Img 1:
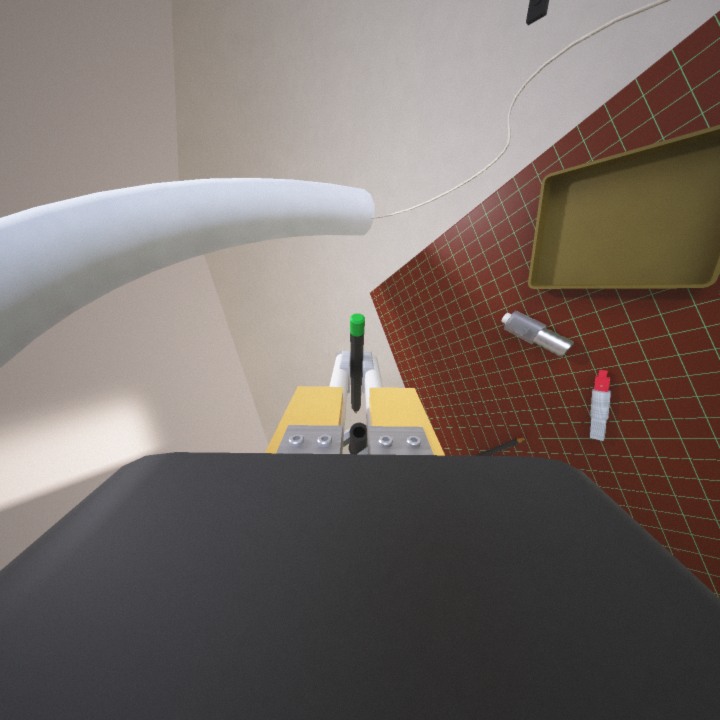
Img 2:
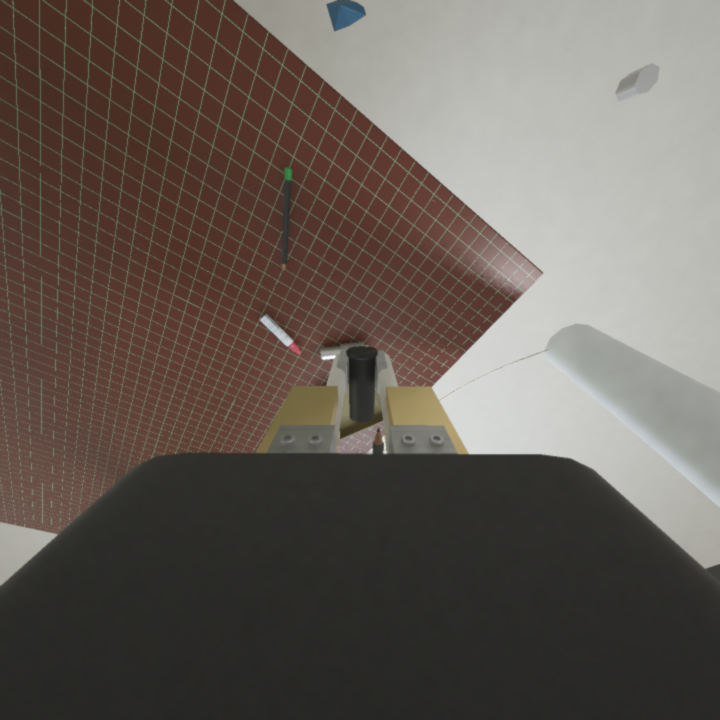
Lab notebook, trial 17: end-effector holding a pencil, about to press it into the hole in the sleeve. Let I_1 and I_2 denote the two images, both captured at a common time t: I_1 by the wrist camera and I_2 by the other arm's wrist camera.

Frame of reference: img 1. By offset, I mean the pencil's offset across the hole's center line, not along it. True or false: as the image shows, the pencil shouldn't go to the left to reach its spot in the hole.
True
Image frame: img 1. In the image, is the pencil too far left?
Yes
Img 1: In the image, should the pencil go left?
No
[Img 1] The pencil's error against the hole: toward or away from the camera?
Away
